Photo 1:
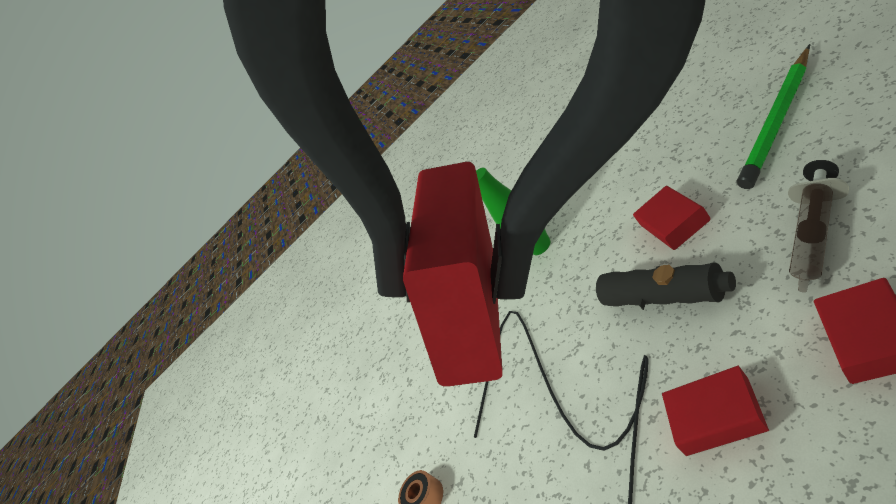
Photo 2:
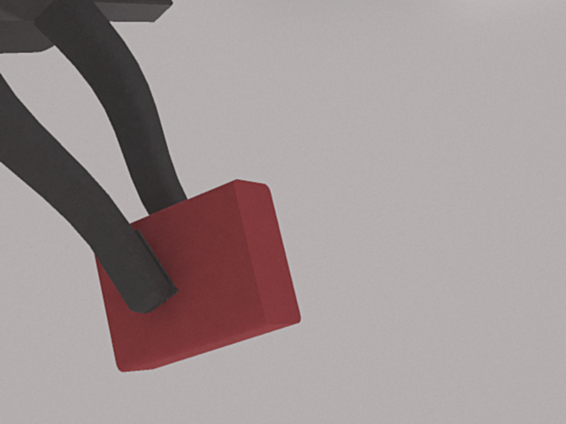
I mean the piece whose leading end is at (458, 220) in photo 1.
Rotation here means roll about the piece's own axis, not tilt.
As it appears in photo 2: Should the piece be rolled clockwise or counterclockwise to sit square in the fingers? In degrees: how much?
counterclockwise, 14.0°
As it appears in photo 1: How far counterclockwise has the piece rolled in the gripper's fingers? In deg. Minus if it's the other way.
14.0
